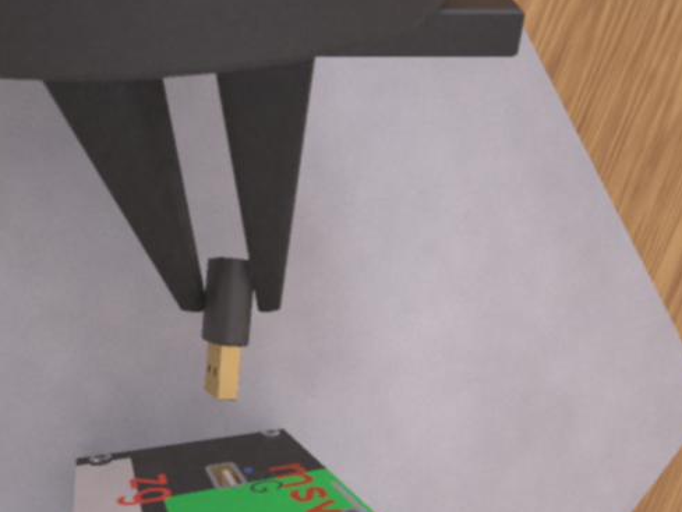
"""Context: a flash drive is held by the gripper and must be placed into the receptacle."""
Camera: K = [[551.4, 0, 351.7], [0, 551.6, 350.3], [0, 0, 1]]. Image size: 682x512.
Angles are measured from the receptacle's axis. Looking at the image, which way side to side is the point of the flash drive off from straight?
Left
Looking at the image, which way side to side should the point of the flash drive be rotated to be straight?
Right
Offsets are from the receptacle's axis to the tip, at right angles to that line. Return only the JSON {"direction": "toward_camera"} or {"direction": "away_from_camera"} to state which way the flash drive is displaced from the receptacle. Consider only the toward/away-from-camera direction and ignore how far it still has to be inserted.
{"direction": "away_from_camera"}
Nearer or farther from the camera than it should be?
farther
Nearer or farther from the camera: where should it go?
nearer
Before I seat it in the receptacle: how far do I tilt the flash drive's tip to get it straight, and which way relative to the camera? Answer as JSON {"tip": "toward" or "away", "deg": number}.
{"tip": "away", "deg": 5}
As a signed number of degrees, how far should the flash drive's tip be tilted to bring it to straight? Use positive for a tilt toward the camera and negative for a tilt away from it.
-5°
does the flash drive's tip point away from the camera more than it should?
no
